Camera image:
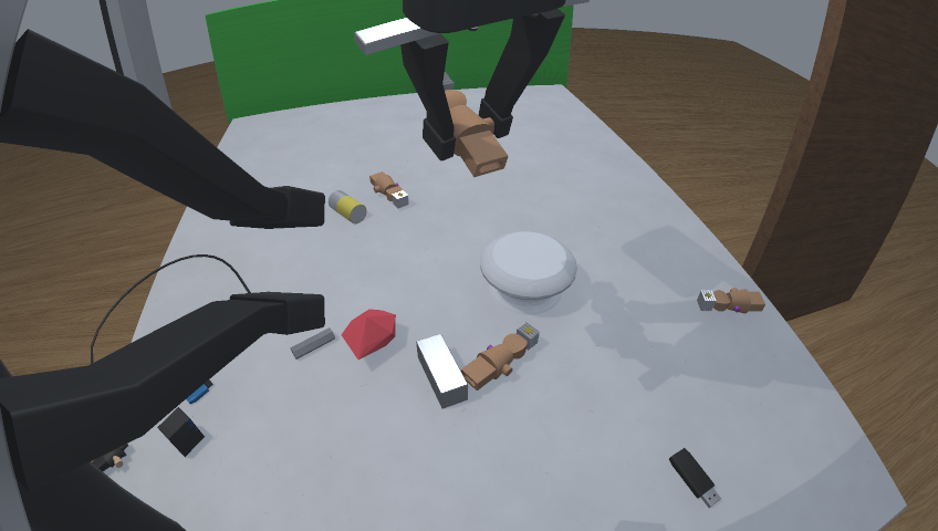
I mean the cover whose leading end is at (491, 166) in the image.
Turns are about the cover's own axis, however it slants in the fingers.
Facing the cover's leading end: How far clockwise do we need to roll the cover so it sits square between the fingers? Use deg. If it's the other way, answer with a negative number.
-3
